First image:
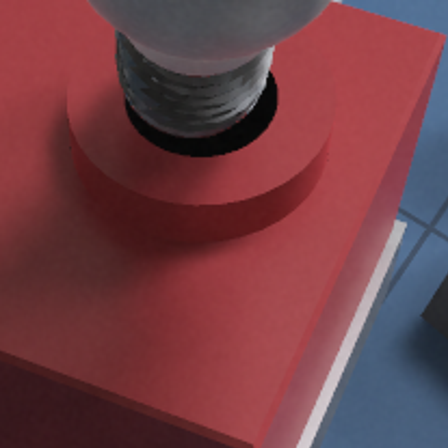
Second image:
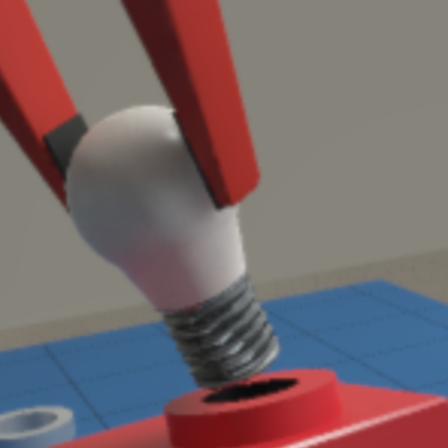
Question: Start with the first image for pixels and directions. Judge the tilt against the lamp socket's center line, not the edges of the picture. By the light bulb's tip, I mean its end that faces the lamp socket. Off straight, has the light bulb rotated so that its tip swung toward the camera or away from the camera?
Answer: Away from the camera
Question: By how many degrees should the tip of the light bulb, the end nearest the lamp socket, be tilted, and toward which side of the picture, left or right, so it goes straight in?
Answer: 2° to the right
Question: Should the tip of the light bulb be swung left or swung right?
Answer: It should be swung right.
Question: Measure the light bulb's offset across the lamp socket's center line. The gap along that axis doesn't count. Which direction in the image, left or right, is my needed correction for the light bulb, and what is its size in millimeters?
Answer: Right, 1.1 mm
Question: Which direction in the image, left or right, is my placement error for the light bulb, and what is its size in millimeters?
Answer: Left, 1.1 mm
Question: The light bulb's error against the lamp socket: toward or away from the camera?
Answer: Toward
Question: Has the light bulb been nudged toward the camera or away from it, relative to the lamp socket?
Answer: Toward it
